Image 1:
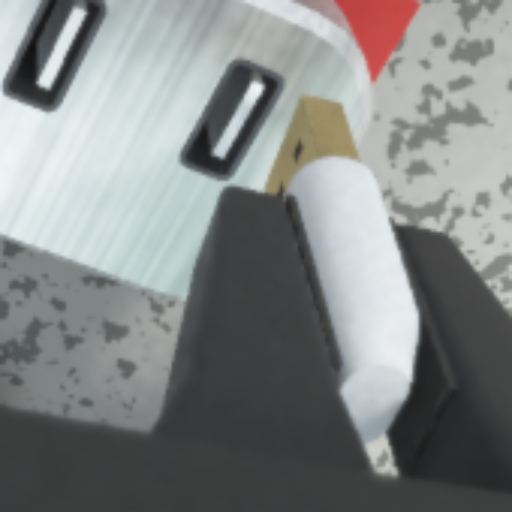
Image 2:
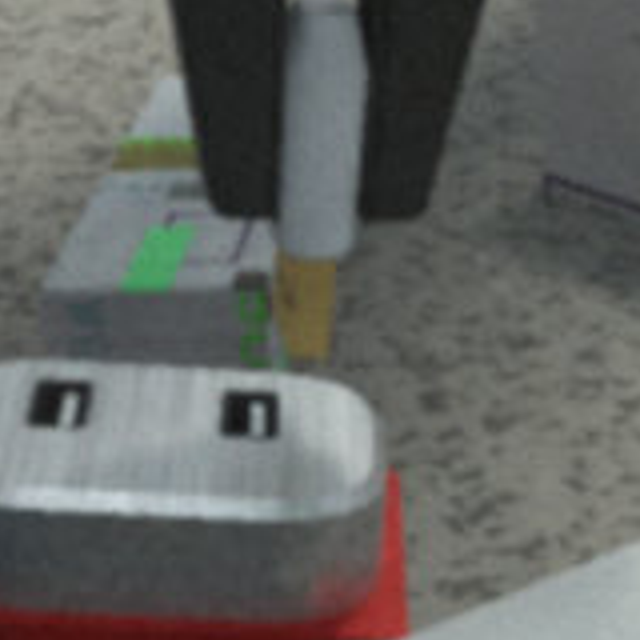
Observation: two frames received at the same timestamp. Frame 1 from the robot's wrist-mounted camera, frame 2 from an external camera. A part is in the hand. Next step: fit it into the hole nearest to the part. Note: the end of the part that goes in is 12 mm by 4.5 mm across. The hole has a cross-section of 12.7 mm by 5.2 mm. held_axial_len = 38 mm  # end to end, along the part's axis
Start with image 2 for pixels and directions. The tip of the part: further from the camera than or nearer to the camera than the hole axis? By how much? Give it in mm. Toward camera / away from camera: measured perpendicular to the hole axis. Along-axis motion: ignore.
Further, 3.9 mm
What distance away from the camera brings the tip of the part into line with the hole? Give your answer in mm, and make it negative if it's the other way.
-3.9
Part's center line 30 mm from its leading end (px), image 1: (351, 342)
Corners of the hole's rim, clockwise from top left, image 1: (237, 63), (280, 81), (225, 176), (183, 159)
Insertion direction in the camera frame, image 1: [0.00, -0.54, 0.84]
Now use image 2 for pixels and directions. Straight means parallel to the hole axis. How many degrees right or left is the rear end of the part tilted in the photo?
2° right.
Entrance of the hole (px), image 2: (249, 413)
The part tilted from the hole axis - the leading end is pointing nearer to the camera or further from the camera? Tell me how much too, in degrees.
Further, 4°
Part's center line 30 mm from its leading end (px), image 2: (319, 74)
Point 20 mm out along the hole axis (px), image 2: (256, 240)
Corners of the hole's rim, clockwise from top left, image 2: (228, 391), (274, 394), (272, 437), (224, 434)
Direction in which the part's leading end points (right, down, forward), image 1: [0.00, -0.61, 0.80]
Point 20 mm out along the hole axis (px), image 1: (255, 219)
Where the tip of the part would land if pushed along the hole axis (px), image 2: (296, 403)
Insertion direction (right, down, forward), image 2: [-0.09, 0.87, 0.48]
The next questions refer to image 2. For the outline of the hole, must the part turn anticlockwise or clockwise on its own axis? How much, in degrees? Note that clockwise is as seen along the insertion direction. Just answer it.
Clockwise, 10°
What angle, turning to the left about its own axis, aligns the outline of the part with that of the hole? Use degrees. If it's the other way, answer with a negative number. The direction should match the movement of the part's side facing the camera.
+10
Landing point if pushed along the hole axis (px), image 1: (290, 109)
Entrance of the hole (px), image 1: (231, 121)
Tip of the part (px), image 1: (302, 145)
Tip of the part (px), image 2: (299, 335)
